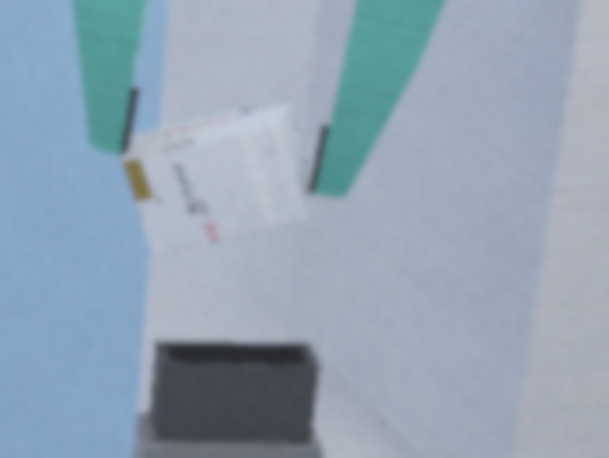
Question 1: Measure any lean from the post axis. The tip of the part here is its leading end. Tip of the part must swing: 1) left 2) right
1
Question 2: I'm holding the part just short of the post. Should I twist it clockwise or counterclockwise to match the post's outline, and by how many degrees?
Counterclockwise, 17 degrees.
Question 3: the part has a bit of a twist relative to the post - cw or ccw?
cw
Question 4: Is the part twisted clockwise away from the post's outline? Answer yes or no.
Yes
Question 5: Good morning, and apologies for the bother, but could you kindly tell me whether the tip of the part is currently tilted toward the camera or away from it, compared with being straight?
Away
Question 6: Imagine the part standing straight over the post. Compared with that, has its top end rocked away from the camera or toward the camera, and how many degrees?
Toward the camera, 3 degrees.
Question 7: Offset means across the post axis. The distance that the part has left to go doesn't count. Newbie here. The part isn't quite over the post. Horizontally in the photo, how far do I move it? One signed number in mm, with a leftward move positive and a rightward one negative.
-3.5 mm
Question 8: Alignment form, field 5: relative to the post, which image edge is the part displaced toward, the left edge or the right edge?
Left edge
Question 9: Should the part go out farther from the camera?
No
